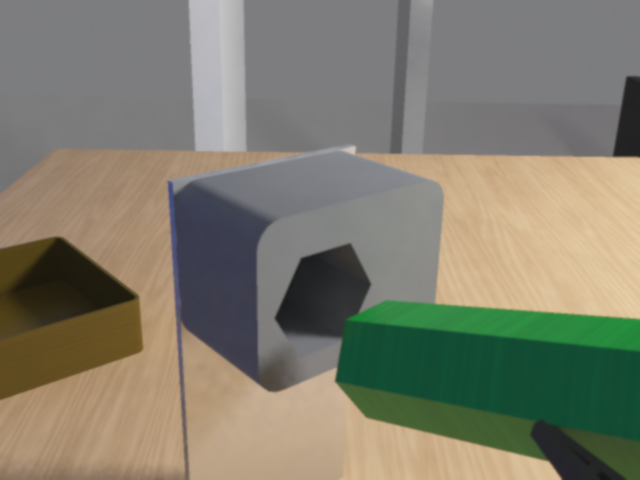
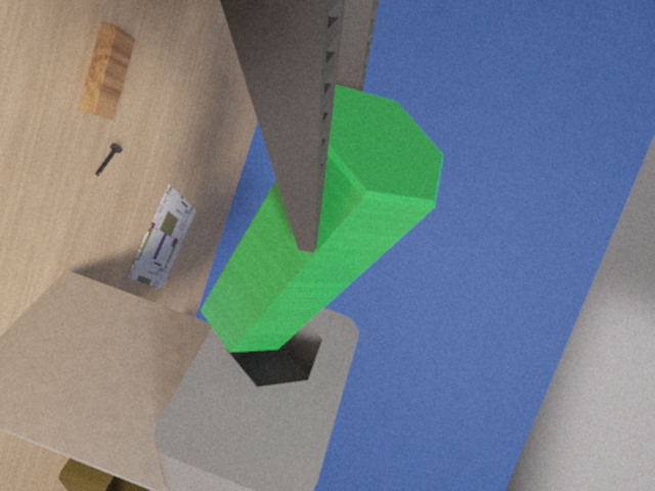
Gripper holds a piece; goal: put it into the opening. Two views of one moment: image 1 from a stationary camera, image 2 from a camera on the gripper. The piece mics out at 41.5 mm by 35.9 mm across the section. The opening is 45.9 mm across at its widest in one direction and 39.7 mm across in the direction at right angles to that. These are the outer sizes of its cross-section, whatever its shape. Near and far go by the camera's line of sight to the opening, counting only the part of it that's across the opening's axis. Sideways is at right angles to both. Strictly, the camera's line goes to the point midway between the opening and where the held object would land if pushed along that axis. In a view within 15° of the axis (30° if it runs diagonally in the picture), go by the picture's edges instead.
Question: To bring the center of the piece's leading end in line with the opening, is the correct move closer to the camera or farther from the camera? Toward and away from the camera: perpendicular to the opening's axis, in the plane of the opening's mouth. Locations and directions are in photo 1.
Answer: Closer
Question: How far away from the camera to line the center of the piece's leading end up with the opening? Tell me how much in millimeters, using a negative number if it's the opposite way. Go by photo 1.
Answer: -11.5
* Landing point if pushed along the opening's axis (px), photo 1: (331, 332)
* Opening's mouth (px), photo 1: (325, 300)
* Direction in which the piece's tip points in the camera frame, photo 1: [-0.67, 0.01, 0.74]
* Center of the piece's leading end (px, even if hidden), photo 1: (373, 357)
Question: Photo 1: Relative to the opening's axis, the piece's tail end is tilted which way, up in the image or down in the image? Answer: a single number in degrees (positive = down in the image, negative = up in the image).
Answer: -16
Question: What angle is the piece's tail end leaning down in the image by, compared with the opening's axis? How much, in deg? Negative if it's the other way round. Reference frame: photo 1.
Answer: -16
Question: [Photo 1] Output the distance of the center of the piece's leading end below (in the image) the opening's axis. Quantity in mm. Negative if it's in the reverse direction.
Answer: 9.0
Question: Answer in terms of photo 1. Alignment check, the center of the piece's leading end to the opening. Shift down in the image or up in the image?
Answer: Up
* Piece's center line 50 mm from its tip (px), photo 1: (493, 376)
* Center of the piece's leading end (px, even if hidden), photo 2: (248, 311)
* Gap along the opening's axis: 23.1 mm
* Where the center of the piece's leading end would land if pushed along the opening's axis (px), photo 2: (245, 339)
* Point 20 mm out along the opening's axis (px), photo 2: (281, 320)
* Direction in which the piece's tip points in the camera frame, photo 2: [-0.44, 0.50, 0.74]
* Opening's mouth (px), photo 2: (276, 344)
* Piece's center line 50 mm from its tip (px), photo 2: (293, 255)
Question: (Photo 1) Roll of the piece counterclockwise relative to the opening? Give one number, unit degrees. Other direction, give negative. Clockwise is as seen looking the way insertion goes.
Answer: 2
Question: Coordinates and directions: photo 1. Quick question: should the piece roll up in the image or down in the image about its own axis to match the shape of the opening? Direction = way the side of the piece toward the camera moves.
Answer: Up
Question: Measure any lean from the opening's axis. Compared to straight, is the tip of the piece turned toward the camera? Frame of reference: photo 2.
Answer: No
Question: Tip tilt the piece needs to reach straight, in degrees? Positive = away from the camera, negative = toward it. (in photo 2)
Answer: -9°
